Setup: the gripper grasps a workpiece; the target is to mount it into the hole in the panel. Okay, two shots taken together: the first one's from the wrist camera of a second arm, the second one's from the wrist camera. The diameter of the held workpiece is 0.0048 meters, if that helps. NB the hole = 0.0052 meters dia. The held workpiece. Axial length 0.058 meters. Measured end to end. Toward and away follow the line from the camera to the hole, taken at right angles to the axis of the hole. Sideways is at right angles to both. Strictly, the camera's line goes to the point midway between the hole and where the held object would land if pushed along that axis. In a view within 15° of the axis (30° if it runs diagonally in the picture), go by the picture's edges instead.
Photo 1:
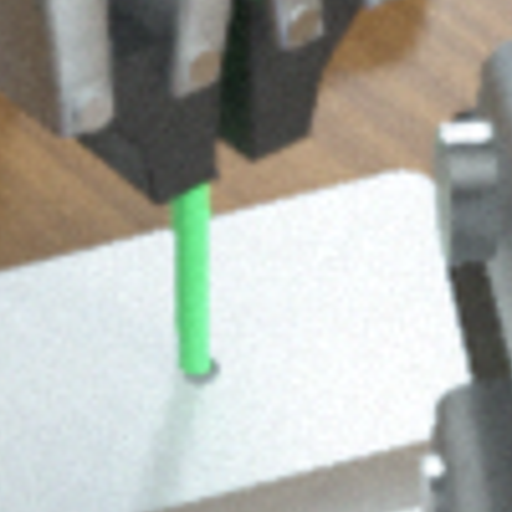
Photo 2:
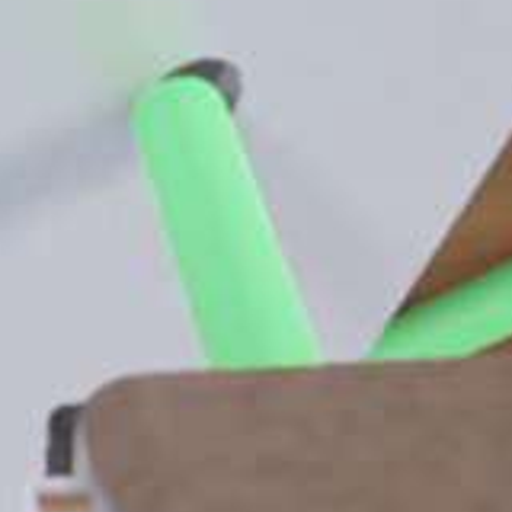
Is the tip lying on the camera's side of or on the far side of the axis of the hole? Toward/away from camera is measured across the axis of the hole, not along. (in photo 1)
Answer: Far side
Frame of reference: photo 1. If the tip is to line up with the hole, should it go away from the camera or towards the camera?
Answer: Towards
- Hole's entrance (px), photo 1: (200, 369)
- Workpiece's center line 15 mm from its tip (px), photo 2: (234, 281)
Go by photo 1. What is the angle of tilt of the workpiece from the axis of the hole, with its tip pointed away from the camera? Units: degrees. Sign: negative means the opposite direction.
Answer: -14
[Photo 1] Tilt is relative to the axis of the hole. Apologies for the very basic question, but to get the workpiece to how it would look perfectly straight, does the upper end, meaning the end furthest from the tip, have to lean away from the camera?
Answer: No
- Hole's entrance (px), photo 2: (194, 100)
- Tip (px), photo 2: (177, 118)
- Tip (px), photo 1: (193, 362)
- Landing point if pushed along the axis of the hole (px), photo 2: (173, 110)
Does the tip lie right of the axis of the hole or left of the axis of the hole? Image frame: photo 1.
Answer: Left
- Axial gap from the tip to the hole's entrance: 0.7 mm
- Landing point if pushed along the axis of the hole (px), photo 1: (193, 365)
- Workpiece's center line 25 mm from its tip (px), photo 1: (190, 222)
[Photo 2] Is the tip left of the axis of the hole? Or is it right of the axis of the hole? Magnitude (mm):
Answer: Left, 1.2 mm
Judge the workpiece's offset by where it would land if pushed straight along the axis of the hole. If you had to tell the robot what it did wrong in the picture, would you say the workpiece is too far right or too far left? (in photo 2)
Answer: I'd say it's too far left.
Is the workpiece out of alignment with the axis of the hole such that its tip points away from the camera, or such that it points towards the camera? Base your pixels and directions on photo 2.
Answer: Away
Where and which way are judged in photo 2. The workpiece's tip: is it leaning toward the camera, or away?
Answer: away
